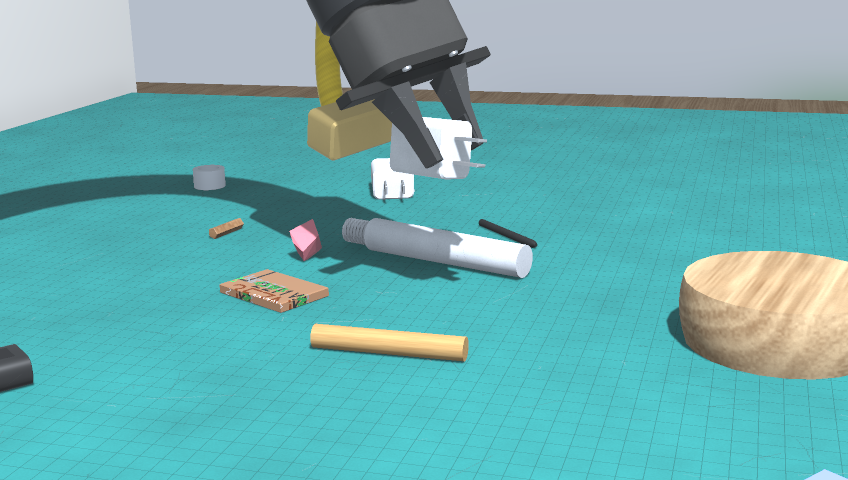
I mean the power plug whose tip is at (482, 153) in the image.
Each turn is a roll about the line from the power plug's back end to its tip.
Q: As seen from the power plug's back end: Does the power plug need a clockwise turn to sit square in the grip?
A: Yes
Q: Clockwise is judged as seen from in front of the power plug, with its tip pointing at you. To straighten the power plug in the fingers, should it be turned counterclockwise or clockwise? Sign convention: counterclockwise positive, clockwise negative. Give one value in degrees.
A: 16
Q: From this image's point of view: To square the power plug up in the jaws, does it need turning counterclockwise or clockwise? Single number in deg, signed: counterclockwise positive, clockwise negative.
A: 16
